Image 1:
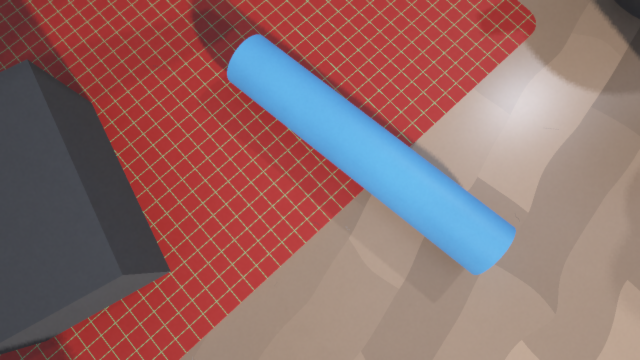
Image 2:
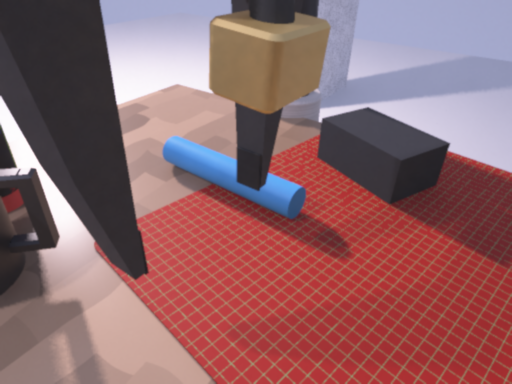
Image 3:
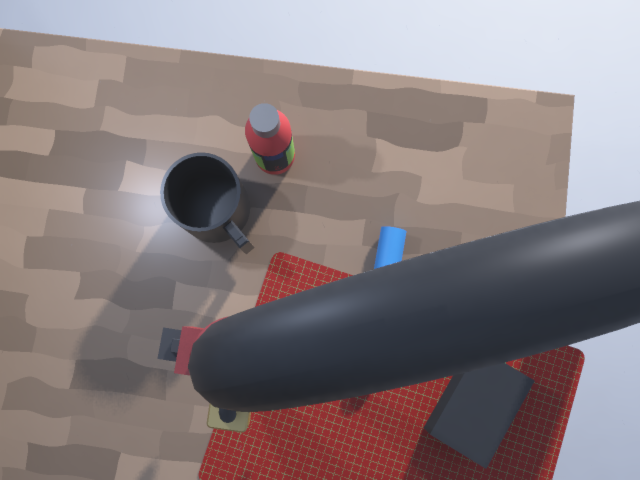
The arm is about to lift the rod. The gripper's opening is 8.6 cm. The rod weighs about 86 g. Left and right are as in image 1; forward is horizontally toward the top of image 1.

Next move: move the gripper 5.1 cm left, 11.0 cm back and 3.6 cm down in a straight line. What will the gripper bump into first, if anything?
Nothing
